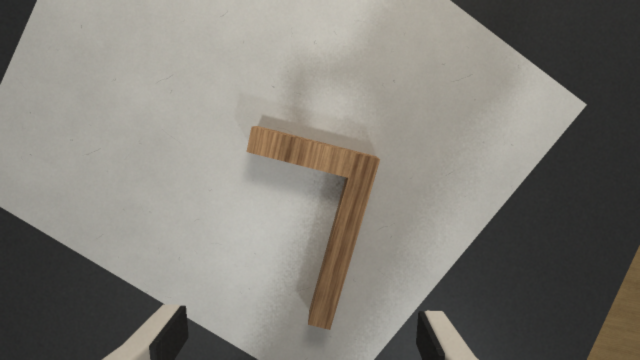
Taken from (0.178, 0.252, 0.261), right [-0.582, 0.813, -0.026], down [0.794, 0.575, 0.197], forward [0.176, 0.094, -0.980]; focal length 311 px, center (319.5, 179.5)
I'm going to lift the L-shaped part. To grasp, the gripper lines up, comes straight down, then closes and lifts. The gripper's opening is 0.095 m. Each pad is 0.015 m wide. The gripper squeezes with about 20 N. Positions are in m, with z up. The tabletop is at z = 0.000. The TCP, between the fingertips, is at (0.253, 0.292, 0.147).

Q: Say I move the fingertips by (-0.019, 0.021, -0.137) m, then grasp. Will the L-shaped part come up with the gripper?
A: Yes.

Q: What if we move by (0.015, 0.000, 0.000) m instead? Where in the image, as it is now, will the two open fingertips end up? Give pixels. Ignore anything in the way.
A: (169, 346) and (393, 352)

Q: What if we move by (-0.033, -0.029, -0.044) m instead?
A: (209, 193) and (389, 196)
